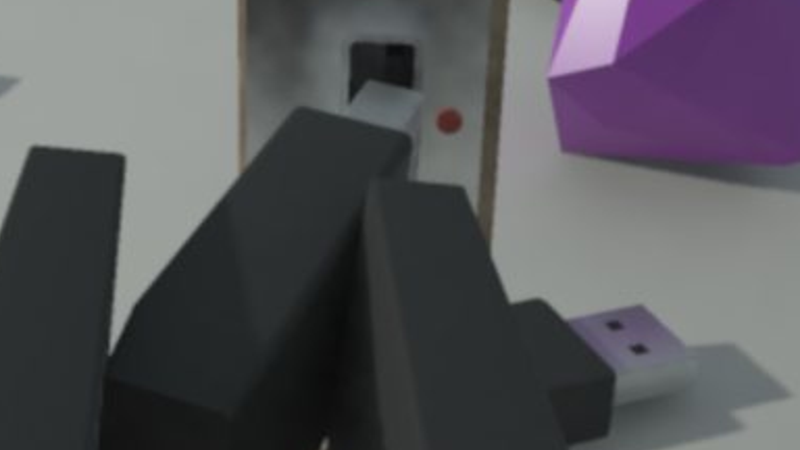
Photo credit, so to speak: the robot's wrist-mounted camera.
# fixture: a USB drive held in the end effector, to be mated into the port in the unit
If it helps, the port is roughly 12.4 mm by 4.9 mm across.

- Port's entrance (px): (379, 117)
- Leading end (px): (385, 156)
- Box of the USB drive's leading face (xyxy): [346, 78, 425, 231]
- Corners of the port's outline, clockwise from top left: (349, 41), (415, 43), (409, 190), (345, 188)
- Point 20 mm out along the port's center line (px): (368, 246)
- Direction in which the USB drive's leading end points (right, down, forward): [0.35, -0.44, 0.83]
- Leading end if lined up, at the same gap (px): (378, 128)
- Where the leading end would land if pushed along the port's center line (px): (385, 145)
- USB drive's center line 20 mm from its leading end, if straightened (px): (374, 292)

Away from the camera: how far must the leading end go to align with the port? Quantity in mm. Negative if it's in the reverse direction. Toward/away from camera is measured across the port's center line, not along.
-2

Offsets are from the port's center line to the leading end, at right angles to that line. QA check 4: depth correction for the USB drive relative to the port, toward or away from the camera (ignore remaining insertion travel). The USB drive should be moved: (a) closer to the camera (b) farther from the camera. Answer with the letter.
a

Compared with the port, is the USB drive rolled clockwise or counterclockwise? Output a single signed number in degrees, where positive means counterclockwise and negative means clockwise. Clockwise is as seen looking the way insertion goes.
-7

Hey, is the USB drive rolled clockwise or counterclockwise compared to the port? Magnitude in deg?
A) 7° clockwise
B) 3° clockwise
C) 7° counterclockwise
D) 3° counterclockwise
A

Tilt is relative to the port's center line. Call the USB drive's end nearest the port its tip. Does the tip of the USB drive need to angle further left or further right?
Further left

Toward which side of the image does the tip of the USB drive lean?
Right
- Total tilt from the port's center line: 14°
